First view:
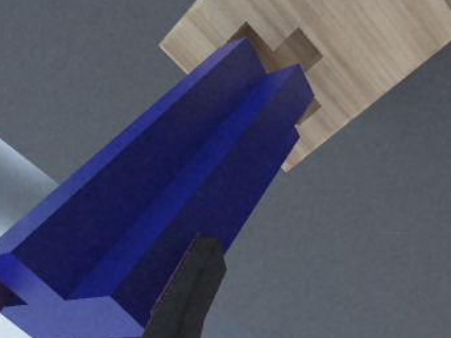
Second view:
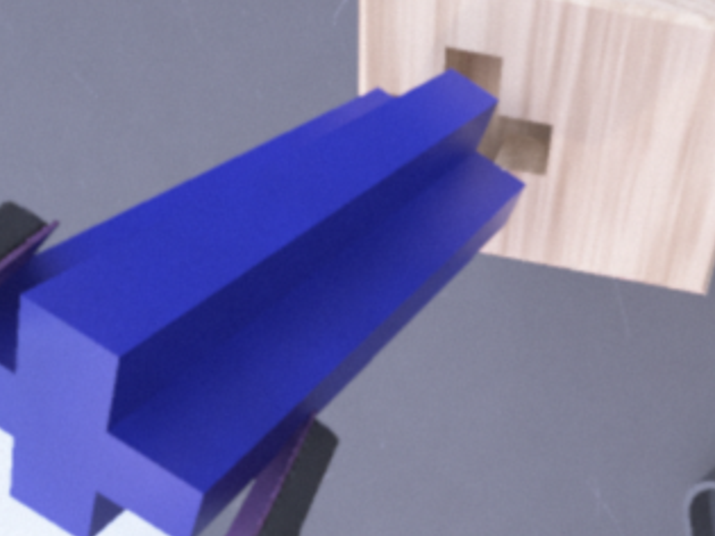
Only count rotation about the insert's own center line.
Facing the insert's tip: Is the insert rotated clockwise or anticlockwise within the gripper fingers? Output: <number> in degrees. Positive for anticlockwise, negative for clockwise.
-21.2
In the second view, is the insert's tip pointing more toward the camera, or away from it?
away
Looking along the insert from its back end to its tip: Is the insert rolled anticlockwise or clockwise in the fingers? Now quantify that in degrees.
anticlockwise, 21.2°
